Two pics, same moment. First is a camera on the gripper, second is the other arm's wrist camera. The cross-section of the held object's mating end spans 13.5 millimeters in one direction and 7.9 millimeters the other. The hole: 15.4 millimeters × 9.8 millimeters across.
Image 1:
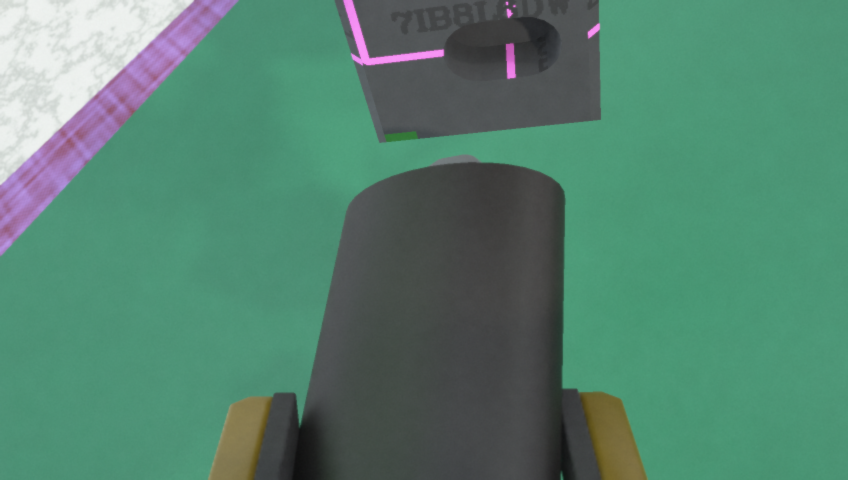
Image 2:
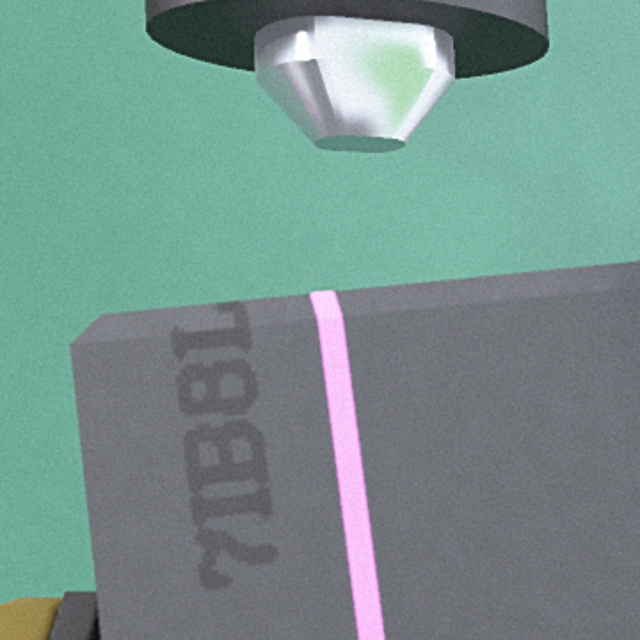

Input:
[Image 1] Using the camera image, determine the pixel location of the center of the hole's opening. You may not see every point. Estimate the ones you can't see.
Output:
[502, 50]

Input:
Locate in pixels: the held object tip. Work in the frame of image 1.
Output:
[456, 166]

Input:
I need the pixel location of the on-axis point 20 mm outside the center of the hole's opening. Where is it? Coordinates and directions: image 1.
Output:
[506, 164]

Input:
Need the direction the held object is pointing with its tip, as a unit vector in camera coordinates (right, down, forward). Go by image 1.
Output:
[0.11, -0.80, 0.60]

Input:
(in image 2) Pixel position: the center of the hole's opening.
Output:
[295, 353]

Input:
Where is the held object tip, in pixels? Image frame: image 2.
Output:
[360, 144]

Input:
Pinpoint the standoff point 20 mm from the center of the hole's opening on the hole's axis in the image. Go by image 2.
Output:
[254, 34]

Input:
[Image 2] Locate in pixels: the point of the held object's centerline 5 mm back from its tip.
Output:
[356, 70]

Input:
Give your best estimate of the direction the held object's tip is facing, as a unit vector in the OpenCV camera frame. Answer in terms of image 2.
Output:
[0.05, 0.99, -0.13]

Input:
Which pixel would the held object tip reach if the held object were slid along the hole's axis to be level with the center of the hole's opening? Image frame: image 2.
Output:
[388, 356]

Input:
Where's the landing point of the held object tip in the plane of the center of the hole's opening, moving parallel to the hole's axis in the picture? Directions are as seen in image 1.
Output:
[457, 88]

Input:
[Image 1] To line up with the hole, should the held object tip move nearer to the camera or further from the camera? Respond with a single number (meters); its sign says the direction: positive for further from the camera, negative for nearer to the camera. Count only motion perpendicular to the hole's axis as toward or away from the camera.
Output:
-0.0064

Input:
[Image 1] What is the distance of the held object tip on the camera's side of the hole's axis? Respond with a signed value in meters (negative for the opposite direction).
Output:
-0.0064

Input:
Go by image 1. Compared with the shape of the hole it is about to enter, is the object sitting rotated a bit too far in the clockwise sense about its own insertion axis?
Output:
No

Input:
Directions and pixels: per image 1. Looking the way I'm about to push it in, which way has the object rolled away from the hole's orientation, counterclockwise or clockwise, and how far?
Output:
Counterclockwise, 11°.

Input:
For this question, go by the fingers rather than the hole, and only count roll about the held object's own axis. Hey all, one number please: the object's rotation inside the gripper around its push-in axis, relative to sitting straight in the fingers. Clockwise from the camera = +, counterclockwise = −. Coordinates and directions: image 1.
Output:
-21°

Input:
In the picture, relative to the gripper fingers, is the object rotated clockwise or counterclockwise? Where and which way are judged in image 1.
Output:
It's rotated counterclockwise.

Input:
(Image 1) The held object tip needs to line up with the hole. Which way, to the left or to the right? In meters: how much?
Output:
right, 0.0060 m

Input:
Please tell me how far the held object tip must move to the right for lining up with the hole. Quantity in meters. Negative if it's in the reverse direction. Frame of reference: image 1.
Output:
0.0060

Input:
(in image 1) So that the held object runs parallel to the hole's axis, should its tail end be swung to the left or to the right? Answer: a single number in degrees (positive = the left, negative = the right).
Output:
-5

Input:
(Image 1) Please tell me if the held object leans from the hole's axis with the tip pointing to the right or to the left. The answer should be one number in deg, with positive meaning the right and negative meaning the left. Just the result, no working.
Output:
5

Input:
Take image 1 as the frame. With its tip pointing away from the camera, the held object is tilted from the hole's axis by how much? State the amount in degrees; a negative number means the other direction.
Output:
0
